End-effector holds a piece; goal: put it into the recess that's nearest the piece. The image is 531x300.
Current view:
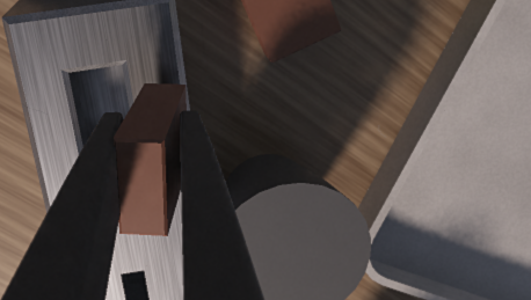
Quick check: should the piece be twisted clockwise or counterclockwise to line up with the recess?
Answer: counterclockwise
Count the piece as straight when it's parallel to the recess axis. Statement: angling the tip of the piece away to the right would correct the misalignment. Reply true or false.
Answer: false
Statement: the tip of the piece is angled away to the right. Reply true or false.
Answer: true
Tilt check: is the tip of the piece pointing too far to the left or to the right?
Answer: right
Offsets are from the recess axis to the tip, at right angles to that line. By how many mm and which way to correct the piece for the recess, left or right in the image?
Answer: 14.9 mm left
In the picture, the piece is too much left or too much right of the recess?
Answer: Too much right
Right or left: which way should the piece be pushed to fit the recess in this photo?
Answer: It should be pushed to the left.
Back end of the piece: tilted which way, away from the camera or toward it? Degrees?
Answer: Away from the camera, 3°
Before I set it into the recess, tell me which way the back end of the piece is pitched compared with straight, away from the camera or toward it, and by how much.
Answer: Away from the camera by 3°
